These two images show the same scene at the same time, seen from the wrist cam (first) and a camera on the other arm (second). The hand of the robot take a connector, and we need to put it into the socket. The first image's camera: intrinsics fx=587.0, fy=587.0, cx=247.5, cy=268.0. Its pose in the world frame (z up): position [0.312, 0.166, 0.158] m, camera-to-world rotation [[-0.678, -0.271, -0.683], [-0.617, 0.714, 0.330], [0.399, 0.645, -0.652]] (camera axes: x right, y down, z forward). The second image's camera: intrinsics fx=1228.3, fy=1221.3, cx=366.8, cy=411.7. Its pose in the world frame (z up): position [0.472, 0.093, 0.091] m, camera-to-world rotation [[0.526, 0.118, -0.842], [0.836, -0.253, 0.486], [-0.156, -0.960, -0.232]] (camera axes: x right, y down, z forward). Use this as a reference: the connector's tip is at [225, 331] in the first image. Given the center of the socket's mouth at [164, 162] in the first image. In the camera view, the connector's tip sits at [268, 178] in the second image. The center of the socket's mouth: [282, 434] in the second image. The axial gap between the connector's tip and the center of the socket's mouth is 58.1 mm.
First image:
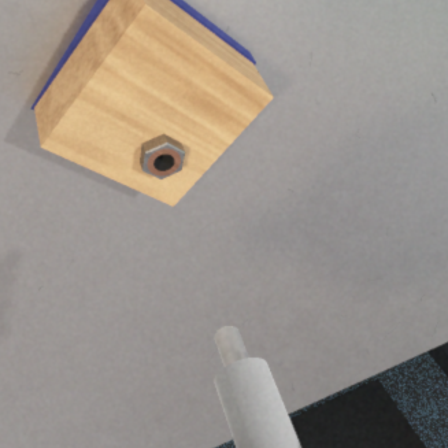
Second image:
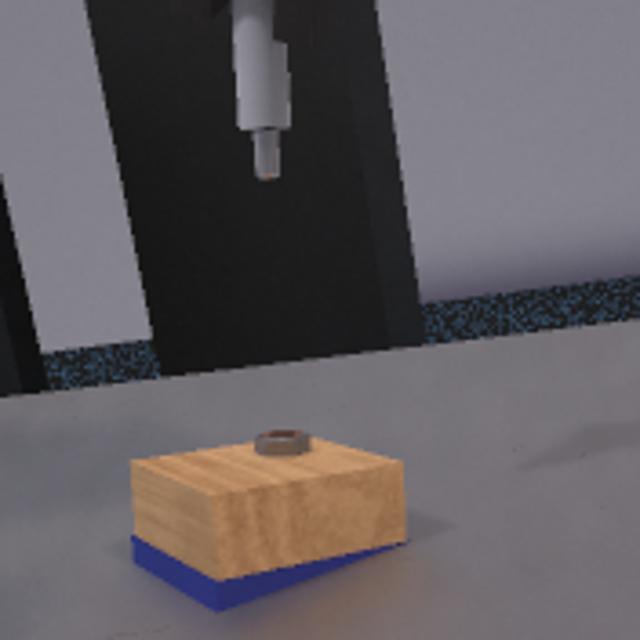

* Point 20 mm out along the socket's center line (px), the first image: [182, 211]
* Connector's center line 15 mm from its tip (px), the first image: [247, 390]
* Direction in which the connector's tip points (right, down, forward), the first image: [-0.32, -0.73, 0.60]
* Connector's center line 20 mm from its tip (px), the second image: [262, 86]
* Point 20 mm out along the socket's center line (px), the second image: [277, 348]
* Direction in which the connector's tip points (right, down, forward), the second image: [0.05, 0.99, 0.17]
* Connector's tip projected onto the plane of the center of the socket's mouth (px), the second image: [282, 433]
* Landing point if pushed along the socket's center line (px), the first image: [164, 163]

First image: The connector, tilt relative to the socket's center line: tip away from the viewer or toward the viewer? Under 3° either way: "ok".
ok
